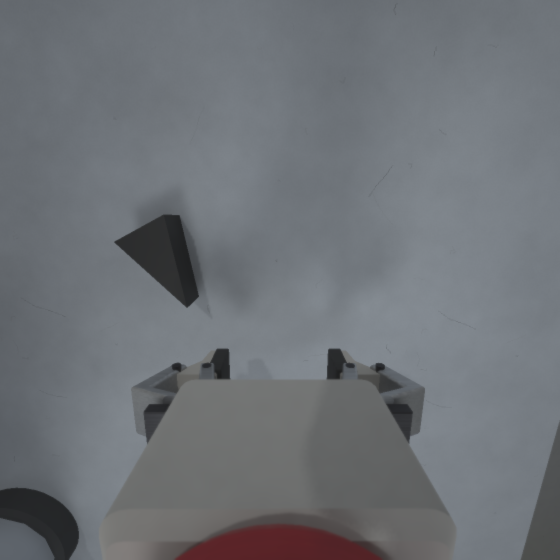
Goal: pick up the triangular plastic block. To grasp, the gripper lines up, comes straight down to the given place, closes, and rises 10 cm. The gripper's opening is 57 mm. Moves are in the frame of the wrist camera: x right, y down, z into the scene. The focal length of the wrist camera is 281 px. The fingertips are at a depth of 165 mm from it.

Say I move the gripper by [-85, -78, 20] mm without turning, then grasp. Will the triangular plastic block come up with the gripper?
Yes.
